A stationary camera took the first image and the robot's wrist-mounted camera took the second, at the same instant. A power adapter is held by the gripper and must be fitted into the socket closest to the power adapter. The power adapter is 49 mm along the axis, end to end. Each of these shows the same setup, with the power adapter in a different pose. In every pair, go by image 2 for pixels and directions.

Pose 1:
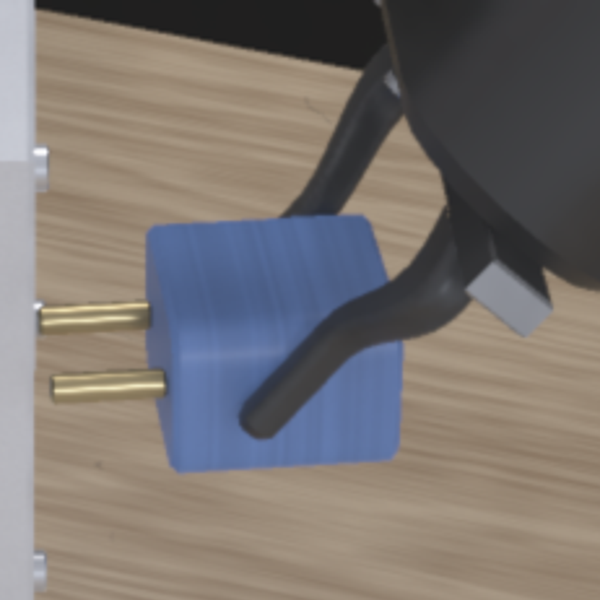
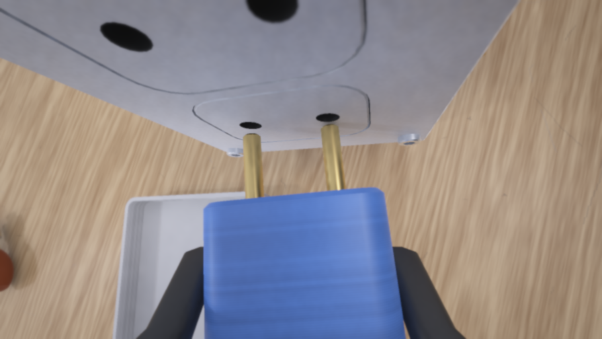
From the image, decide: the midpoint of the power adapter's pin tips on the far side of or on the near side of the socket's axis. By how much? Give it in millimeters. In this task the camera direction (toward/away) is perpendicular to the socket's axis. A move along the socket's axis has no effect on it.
far side, 2.2 mm
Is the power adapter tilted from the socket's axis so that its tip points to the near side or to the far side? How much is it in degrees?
far side, 2 deg
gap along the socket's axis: 1.5 mm

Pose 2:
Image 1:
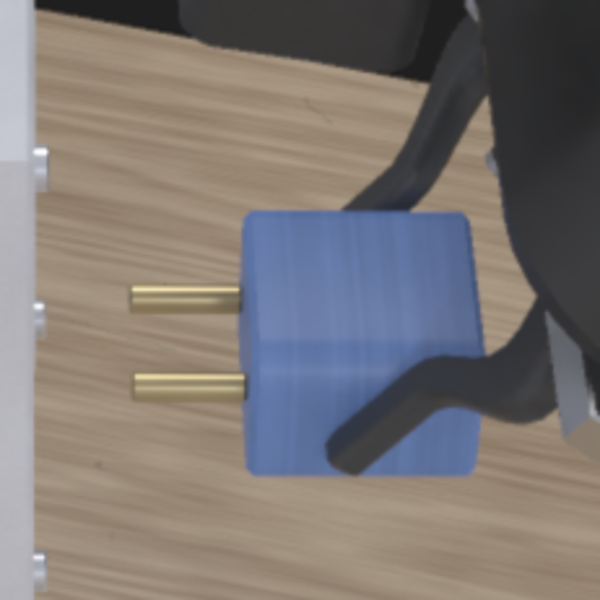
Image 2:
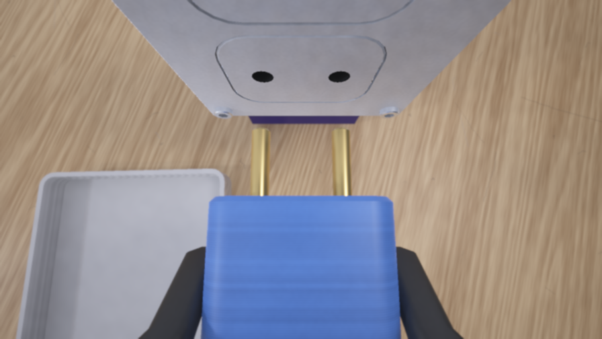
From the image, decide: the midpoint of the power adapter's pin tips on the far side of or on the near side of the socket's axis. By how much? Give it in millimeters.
0.0 mm
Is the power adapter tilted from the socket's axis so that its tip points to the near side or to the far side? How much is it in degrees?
0 deg
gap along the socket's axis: 13.7 mm

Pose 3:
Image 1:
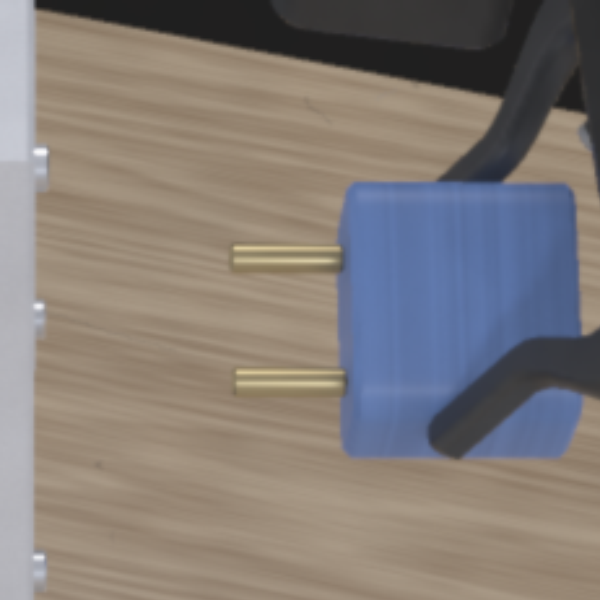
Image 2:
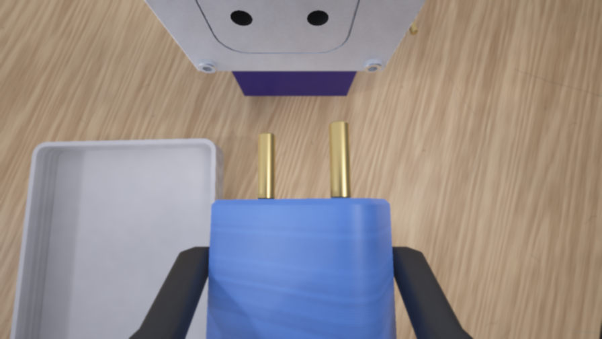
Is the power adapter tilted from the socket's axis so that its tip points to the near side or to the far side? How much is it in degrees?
0 deg
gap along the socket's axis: 28.3 mm

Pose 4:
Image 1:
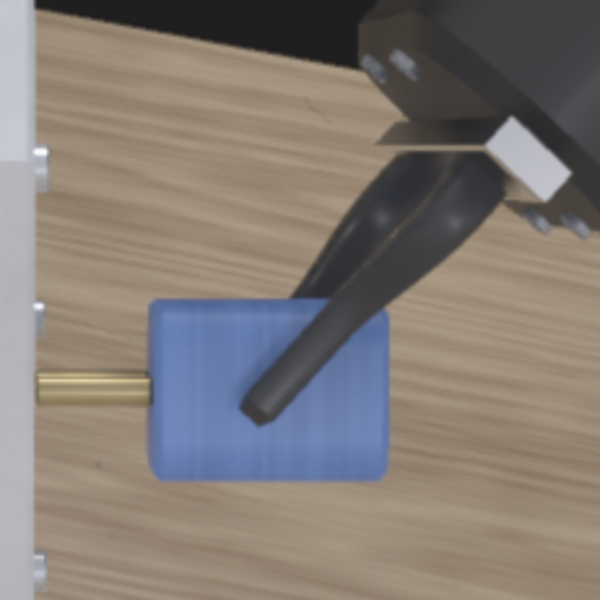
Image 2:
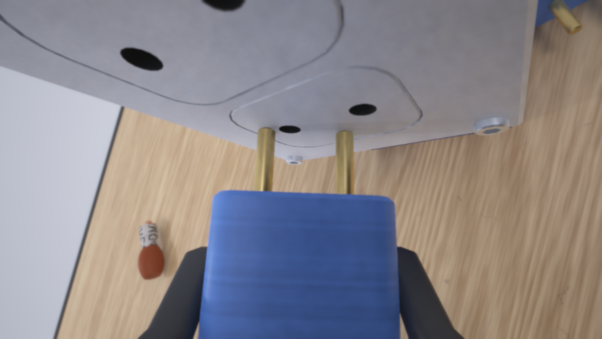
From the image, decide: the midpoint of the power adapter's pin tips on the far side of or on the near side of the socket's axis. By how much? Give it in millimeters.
far side, 6.2 mm
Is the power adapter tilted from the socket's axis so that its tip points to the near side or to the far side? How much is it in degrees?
0 deg
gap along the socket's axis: 0.2 mm
